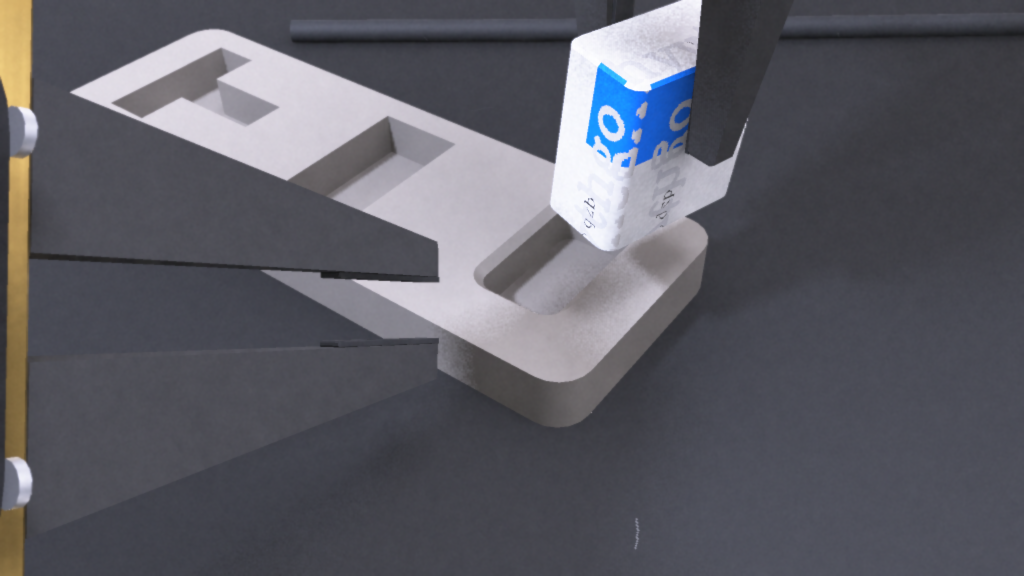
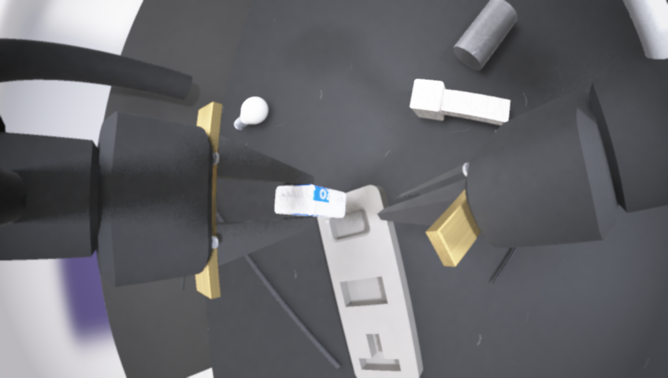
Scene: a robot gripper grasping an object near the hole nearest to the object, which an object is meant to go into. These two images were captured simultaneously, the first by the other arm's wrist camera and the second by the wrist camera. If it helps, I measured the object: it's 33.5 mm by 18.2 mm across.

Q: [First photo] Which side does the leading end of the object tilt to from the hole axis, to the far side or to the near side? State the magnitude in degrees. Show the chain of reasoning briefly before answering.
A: If it were straight, the object would be seen about 54° from end-on
It's seen about 52° from end-on
Its back end leans 54 - 52 = 2° to the near side, so its leading end points to the far side
Answer: 2° to the far side

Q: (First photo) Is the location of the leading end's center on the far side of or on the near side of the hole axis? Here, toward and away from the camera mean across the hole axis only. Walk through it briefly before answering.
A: The first photo: leading end at (639, 199), hole at (560, 251)
The second photo: leading end at (326, 204), hole at (347, 225)
Let g be the gap along the axis, d the offset away from the first photo's camera, and s the offset to the right in the first photo
s ≈ 15.4 mm
In the first photo it looks 10.7 mm out along the axis: 0.77 g + 0.63 d - 0.03 s = 10.7
In the second photo it looks -17.1 mm across the axis (down is positive): 0.58 d - 0.81 s = -17.1
Solving: g = 21.0 mm, d = -8.0 mm
Answer: near side

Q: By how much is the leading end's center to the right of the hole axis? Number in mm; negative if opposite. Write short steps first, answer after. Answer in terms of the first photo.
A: Leading end at (639, 199), hole at (560, 251)
Gap along the axis ≈ 20.8 mm
Pushed straight in, it lands at (630, 279)
Its miss has a component of 72.6 px right
Scale that way ≈ 4.71 px/mm
Offset = 72.6 / 4.71 = 15.4 mm
Answer: 15.4

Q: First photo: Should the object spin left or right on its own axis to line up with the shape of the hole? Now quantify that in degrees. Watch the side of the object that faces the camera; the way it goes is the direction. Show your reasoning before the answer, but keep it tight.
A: Across its leading end, its midline runs from (610, 176) to (669, 223)
Matched to the hole, that would run from (602, 181) to (676, 218)
So it's rolled about 16° left
Answer: 16° right
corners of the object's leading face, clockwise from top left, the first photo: (548, 204), (668, 150), (727, 194), (605, 254)
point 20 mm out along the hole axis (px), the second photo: (333, 227)
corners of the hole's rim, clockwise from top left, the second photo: (327, 218), (362, 207), (368, 232), (332, 240)
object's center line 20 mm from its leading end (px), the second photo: (308, 202)
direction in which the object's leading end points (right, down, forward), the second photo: [0.56, 0.11, 0.82]
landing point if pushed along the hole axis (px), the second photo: (340, 204)

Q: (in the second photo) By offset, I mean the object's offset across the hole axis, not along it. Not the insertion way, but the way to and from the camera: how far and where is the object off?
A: 4.1 mm too far from the camera

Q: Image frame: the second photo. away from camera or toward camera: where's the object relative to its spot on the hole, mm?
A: away from camera, 4.1 mm
